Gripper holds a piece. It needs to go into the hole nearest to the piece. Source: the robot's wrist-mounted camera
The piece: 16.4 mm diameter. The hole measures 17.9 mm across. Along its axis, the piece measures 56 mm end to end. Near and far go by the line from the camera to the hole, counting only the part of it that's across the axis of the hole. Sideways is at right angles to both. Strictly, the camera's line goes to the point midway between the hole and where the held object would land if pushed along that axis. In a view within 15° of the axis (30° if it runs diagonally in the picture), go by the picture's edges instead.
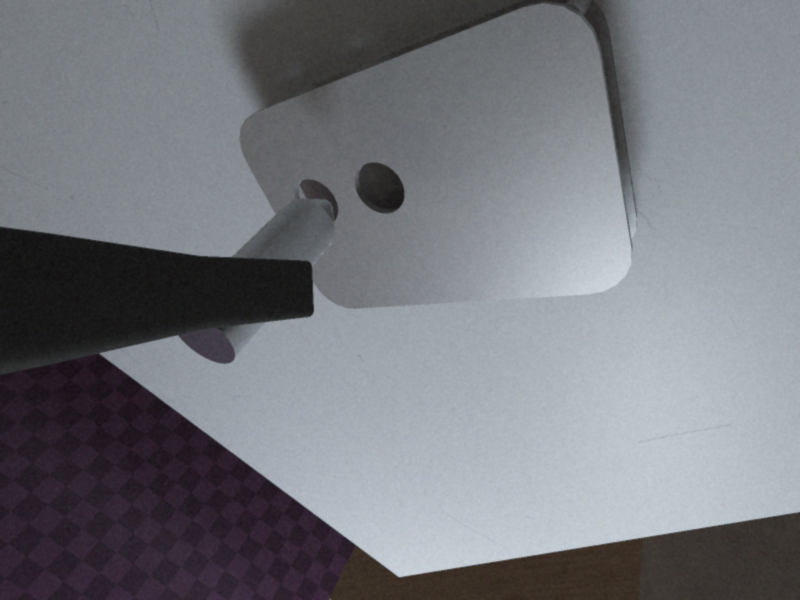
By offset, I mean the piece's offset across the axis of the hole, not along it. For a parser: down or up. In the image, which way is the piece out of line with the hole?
up
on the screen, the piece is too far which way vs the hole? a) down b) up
b
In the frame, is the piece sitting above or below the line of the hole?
Above
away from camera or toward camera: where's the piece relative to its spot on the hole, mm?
away from camera, 4 mm
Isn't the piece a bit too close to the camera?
No
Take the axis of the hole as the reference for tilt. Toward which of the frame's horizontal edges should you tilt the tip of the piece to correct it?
Toward the bottom edge
